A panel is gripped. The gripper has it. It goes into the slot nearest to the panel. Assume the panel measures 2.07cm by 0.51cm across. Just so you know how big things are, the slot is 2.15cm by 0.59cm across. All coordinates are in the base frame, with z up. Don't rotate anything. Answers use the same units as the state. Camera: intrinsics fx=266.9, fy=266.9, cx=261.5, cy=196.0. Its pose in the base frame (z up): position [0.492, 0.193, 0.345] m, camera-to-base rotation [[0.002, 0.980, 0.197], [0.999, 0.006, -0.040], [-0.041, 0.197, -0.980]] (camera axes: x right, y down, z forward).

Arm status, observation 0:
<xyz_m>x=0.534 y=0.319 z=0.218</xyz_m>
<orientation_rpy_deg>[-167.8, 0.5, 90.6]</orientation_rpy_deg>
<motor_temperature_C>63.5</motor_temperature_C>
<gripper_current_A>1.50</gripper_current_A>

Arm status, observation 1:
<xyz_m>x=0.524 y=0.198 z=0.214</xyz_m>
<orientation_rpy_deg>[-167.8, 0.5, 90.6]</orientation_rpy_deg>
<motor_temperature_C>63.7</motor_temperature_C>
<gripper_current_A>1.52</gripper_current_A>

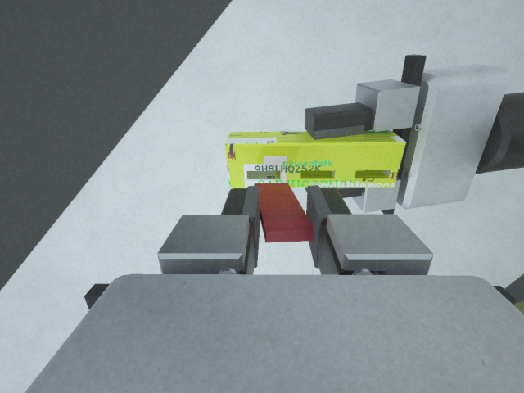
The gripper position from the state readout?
x=0.524 y=0.198 z=0.214
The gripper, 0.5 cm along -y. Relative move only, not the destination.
x=0.000 y=-0.005 z=0.000
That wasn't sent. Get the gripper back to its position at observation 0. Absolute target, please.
x=0.534 y=0.319 z=0.218
